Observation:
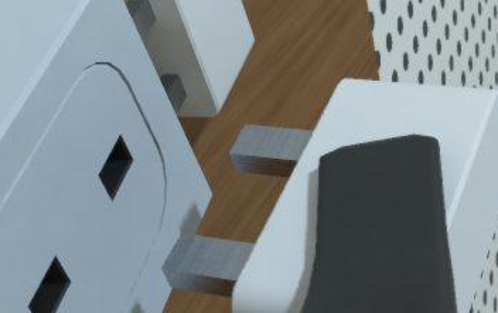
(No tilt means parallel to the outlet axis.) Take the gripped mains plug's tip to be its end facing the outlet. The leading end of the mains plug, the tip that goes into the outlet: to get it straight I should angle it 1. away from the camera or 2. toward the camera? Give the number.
2
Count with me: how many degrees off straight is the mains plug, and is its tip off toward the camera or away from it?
4 degrees, away from the camera.
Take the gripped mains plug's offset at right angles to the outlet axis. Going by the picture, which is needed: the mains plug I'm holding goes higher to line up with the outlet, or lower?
lower
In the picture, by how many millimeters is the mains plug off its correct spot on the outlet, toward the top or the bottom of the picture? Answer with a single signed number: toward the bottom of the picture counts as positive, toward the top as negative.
-4.5 mm
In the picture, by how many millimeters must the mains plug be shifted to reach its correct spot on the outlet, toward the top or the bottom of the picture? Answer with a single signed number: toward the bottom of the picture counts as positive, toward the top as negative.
+4.5 mm
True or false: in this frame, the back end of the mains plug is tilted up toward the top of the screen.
False
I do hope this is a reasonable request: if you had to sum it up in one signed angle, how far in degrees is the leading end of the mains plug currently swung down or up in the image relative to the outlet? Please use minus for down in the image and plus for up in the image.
+4°
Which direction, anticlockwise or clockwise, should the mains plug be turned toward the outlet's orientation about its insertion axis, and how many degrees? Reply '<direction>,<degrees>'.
anticlockwise,2
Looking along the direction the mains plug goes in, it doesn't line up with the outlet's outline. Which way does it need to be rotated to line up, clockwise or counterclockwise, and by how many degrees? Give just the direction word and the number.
counterclockwise 2
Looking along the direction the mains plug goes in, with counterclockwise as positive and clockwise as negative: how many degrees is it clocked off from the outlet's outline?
-2°
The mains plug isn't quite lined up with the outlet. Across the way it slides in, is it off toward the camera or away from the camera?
away
